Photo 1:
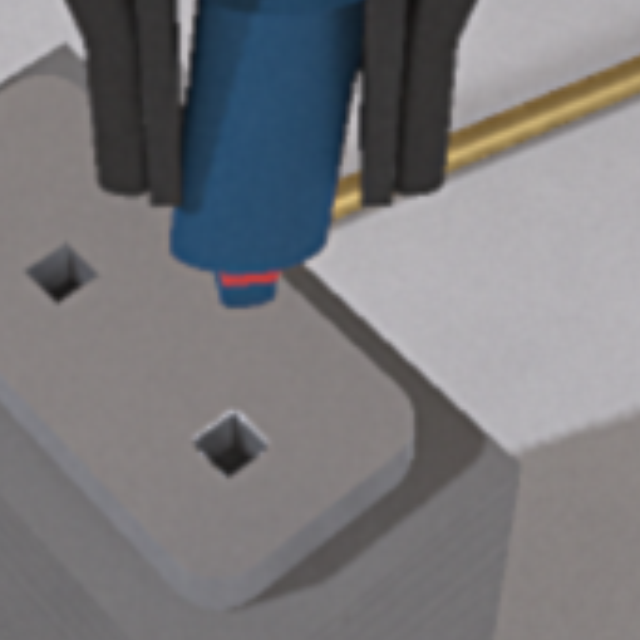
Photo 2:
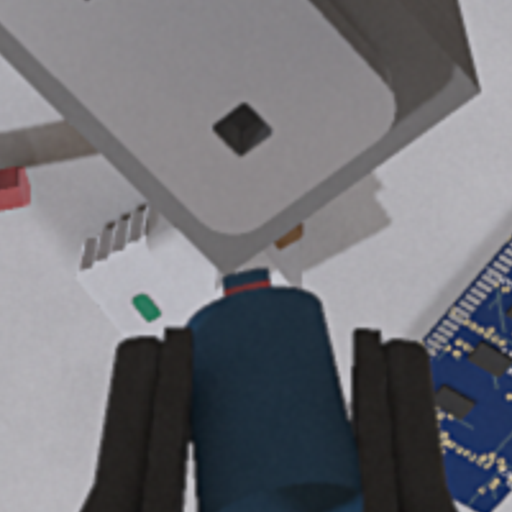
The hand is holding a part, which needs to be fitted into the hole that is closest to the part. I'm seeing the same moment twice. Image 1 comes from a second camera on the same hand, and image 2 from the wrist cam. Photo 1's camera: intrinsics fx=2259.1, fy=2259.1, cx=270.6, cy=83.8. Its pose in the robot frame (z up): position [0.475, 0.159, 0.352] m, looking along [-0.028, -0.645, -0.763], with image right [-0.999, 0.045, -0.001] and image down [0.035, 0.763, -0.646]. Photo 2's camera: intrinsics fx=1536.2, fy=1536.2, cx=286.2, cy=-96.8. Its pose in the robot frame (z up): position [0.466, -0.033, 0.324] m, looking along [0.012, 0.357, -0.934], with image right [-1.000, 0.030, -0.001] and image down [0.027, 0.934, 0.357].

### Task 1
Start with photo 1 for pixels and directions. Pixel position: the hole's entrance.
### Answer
(230, 443)
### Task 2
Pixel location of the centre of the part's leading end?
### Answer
(241, 295)
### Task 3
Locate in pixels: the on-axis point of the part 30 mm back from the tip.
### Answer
(279, 31)
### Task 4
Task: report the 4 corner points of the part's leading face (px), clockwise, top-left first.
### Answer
(221, 283), (254, 280), (260, 306), (227, 309)
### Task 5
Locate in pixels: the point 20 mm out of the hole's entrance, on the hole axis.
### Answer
(227, 319)
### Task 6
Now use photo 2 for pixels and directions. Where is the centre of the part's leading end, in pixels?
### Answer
(247, 282)
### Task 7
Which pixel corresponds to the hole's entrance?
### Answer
(242, 130)
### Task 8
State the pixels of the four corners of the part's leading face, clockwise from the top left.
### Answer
(230, 273), (259, 267), (264, 292), (236, 298)
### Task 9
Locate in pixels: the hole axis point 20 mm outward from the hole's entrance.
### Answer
(236, 229)
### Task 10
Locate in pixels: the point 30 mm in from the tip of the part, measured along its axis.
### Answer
(278, 483)
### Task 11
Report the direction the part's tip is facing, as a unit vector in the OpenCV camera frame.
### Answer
[-0.10, -0.28, 0.96]
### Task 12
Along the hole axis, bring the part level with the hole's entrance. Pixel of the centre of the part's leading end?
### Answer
(253, 144)
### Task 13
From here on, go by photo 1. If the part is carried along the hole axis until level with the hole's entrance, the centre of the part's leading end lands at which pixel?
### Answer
(244, 461)
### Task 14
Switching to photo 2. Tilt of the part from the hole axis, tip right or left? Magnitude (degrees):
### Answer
Left, 6°
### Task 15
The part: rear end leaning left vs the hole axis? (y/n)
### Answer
No
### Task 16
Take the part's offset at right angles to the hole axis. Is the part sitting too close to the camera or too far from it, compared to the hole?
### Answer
Too far
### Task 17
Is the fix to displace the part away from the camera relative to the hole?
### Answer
No
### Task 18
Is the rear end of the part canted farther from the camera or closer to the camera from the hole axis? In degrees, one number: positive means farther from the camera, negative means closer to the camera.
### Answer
-5
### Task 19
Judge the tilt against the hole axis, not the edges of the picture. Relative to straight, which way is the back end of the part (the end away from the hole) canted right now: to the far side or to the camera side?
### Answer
Camera side
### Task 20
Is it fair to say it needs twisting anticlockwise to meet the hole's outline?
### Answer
Yes
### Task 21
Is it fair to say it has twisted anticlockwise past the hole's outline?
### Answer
No
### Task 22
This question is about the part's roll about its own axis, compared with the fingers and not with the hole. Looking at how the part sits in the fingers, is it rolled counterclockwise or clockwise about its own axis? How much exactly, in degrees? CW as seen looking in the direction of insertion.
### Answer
Counterclockwise, 11°
